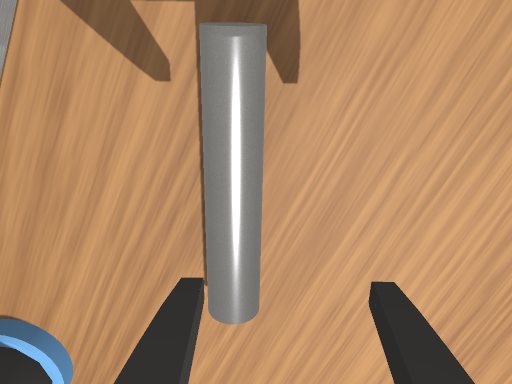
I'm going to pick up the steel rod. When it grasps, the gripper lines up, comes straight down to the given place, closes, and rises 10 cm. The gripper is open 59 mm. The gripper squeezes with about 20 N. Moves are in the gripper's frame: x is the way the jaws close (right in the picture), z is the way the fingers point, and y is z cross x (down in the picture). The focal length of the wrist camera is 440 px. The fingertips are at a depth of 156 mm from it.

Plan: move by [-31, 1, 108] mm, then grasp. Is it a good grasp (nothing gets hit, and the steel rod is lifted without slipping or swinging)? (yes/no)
no

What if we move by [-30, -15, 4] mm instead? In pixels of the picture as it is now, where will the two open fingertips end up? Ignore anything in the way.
[120, 243] and [287, 247]

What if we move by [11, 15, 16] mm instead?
[238, 295] and [384, 298]
